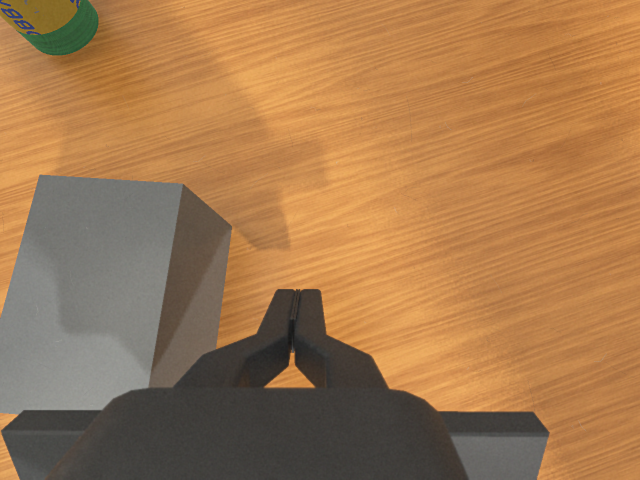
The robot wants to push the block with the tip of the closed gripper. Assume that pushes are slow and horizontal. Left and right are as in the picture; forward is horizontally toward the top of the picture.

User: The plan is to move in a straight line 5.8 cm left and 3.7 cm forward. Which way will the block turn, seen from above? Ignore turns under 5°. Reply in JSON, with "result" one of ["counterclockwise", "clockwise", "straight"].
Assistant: {"result": "counterclockwise"}
